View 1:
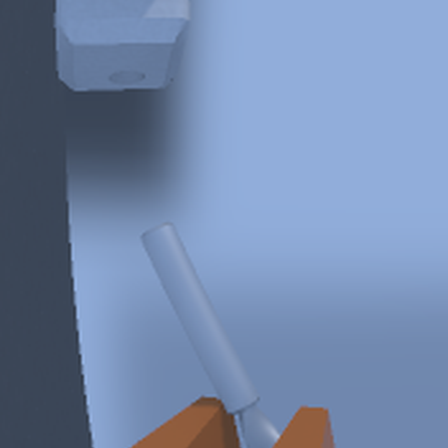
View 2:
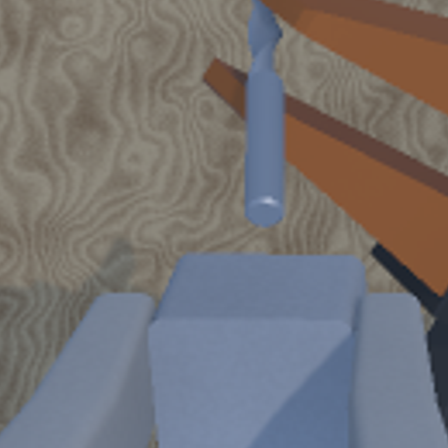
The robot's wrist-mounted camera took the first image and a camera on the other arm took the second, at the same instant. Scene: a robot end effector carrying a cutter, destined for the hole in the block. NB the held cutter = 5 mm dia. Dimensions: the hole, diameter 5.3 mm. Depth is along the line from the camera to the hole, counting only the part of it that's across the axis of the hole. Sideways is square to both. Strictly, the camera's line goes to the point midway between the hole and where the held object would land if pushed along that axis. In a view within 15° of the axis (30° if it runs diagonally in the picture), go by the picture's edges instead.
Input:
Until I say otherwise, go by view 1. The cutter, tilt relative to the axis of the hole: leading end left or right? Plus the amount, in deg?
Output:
Left, 19 degrees

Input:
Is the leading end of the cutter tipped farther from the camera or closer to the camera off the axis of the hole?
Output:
Closer
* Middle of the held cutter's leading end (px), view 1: [155, 227]
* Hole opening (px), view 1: [126, 77]
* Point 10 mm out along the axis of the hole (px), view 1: [131, 147]
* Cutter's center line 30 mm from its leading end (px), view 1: [258, 431]
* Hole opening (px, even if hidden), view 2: [243, 308]
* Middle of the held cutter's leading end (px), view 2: [264, 215]
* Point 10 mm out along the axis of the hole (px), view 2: [255, 270]
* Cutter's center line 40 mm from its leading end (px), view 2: [265, 23]
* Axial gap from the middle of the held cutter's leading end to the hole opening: 21.1 mm
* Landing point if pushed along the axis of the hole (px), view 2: [239, 289]
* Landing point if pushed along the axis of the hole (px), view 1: [143, 77]

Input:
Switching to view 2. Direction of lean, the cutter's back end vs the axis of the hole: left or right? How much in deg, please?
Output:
Left, 12 degrees

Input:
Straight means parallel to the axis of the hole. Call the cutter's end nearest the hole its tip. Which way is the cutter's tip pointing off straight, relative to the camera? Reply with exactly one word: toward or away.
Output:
away

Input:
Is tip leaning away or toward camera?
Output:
away
